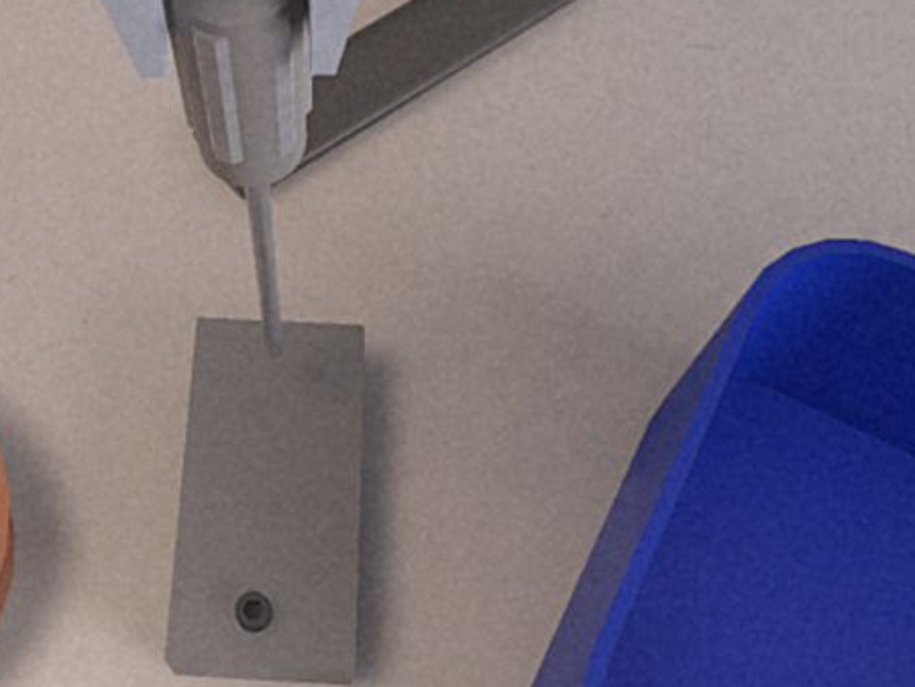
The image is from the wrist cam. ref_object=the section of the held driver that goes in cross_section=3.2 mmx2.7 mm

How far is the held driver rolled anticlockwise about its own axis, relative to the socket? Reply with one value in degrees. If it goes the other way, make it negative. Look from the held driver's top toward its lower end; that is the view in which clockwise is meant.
4
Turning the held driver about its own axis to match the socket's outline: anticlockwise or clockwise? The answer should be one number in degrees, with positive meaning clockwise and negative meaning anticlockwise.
4
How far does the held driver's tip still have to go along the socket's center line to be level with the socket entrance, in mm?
Hard to tell from nearly end-on: probably 3 to 27 mm. A side view would settle it.
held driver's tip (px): (274, 350)
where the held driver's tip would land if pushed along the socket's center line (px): (276, 376)
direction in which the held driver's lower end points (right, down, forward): [0.03, 0.38, 0.92]
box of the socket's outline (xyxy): [242, 599, 263, 619]
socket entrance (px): (253, 609)
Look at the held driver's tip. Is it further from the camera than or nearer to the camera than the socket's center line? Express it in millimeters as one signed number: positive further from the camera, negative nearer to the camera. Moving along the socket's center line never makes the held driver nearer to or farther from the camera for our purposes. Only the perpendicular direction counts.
41.2
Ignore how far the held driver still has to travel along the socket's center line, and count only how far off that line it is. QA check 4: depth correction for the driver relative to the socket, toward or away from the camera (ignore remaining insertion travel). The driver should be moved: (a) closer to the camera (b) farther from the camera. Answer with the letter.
a
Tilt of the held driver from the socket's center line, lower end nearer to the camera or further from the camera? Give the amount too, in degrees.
further, 4 degrees
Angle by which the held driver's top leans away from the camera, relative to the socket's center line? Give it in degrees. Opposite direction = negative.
-4
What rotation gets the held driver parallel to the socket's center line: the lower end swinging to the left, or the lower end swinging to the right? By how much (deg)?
left, 1 degree
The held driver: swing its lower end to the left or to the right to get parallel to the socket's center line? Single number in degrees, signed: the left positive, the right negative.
1
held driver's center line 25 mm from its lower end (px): (269, 303)
